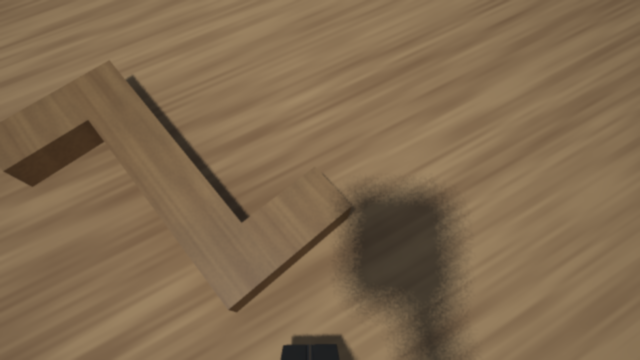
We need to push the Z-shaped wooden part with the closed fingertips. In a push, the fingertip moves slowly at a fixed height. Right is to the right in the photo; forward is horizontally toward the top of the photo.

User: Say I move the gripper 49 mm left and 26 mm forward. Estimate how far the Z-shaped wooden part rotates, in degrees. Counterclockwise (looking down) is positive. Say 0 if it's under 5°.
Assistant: -10

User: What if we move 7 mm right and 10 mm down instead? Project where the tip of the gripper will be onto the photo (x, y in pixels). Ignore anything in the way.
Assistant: [331, 356]
